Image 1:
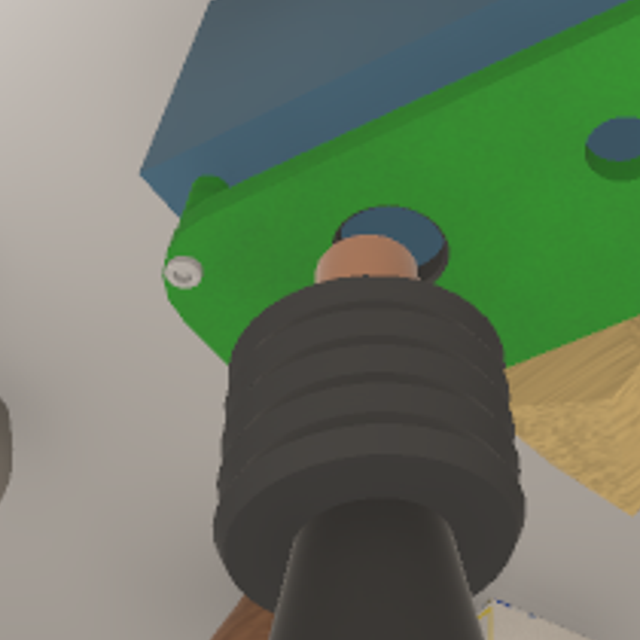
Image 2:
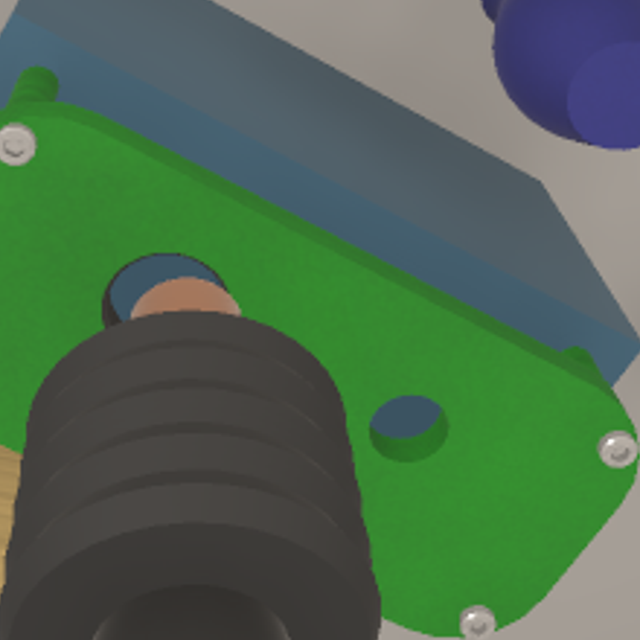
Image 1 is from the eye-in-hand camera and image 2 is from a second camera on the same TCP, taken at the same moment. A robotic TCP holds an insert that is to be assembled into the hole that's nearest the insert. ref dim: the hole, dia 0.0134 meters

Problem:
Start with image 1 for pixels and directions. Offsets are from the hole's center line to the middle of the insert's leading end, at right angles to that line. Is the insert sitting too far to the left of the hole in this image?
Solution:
Yes
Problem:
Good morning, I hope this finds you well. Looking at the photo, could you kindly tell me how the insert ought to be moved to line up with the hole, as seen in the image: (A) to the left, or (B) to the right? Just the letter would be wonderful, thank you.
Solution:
B
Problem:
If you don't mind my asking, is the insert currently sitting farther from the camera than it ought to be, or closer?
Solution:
closer
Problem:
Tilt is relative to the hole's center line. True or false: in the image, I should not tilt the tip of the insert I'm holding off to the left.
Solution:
True
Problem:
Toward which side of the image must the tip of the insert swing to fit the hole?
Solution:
Right
